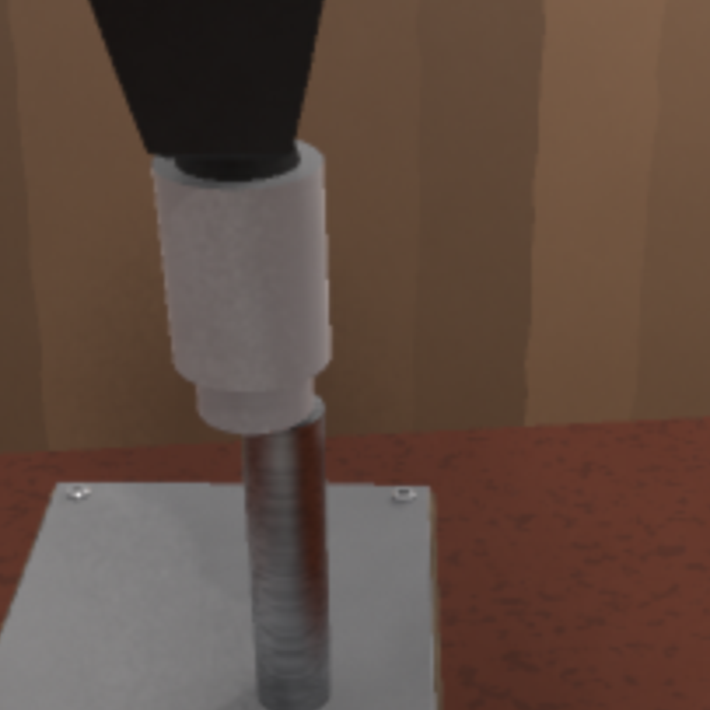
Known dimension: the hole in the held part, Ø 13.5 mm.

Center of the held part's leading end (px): (256, 407)
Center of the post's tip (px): (281, 407)
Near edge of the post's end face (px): (283, 429)
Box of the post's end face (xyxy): [239, 387, 324, 429]
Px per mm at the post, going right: 6.6
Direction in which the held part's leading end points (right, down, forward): [-0.03, 0.83, 0.56]
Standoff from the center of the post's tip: 0 mm
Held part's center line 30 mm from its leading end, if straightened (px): (246, 221)
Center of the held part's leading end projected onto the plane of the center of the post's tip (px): (256, 409)
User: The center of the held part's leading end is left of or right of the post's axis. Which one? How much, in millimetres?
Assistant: Left, 4 mm
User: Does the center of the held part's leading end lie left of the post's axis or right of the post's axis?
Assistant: Left
